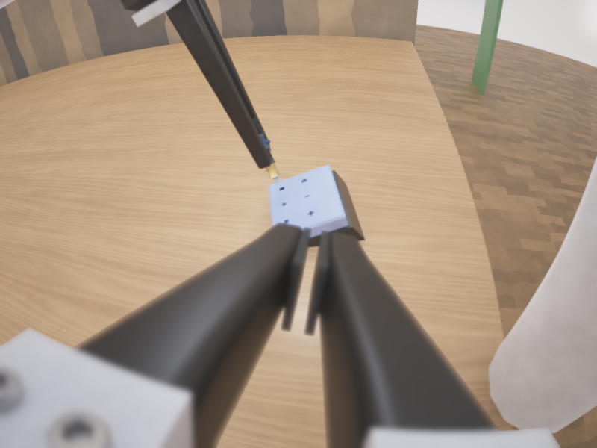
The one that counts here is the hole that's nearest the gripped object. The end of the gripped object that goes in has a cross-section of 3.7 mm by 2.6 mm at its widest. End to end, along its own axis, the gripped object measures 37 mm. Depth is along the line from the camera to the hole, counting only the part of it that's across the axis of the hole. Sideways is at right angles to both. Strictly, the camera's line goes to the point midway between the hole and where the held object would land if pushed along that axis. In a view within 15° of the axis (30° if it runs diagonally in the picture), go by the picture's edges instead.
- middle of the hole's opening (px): [281, 188]
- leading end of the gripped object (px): [277, 182]
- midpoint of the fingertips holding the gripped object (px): [265, 157]
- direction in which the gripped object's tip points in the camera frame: [0.37, 0.80, 0.48]
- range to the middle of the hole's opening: 25.1 cm
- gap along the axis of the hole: 8.3 mm
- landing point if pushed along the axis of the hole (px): [281, 189]
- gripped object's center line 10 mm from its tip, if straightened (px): [272, 172]

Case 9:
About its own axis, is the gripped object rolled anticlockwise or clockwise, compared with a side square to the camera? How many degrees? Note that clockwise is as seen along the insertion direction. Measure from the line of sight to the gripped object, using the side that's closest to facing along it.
Can't tell exactly from this view: somewhere between 52 deg clockwise and 22 deg anticlockwise. A closer look or another angle would help.

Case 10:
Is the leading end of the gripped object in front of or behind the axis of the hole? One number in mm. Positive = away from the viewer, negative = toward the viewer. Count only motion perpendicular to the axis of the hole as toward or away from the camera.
-1.1

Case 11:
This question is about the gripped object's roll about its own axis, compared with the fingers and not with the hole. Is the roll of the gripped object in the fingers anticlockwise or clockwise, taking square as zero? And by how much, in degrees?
Can't tell exactly from this view: probably between 44 deg clockwise and 31 deg anticlockwise. A closer look or another angle would help.

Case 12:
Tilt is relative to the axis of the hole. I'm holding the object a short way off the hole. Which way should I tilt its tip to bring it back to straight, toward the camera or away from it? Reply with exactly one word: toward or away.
away

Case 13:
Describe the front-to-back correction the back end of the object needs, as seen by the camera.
Leaning toward the camera

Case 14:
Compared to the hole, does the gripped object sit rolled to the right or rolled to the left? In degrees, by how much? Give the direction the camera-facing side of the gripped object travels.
Can't tell exactly from this view: somewhere between 34 deg left and 41 deg right. I'd look again from closer, or from another side.
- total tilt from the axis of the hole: 17 deg
